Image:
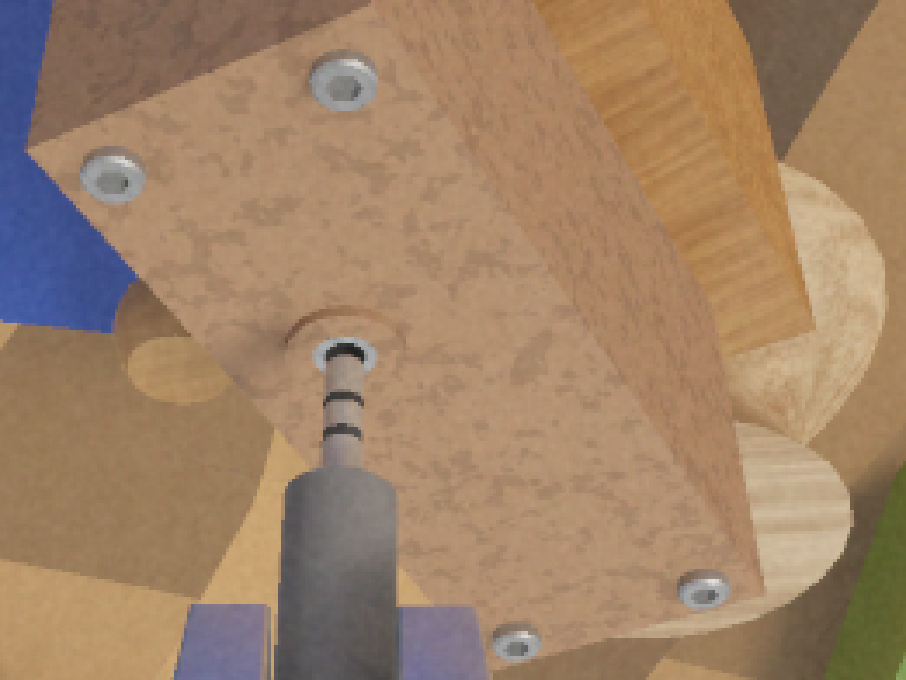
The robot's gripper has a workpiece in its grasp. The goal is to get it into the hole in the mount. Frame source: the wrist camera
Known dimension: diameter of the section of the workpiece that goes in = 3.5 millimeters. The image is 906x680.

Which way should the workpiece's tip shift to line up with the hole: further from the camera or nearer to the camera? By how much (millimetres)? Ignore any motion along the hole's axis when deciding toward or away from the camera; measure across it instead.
Further, 8.2 mm

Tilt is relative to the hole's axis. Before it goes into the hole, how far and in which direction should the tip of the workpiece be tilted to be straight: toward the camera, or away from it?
5° away from the camera

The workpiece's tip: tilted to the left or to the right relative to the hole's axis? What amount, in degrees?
Right, 1°
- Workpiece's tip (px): (344, 362)
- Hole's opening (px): (345, 356)
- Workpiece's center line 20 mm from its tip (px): (338, 560)
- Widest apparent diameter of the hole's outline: 42 px
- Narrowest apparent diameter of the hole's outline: 28 px
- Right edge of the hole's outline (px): (366, 357)
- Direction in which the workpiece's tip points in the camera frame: [0.02, -0.76, 0.65]
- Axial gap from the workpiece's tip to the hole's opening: 7.8 mm
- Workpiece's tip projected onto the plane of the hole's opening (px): (345, 298)
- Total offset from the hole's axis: 8.2 mm
